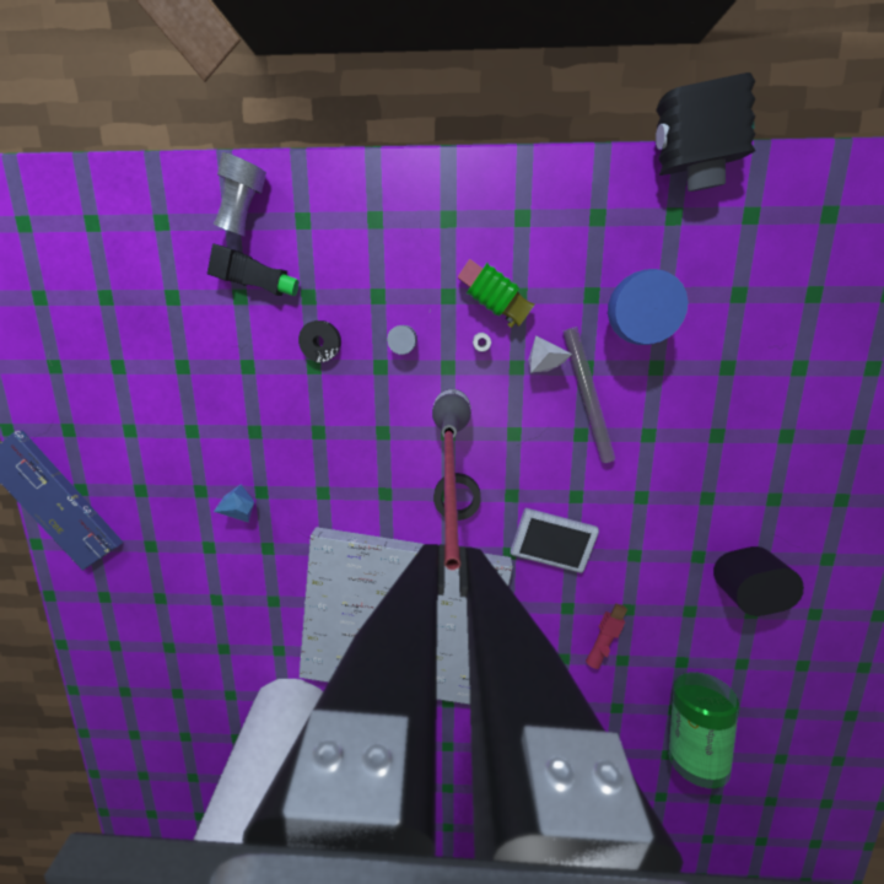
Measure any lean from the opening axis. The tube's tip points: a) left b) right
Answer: a
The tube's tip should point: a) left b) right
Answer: b
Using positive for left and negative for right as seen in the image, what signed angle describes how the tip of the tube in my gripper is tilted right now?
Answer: 2°
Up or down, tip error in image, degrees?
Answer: Up 5°
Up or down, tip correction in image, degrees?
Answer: Down 5°
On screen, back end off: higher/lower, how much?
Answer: Lower, 5°
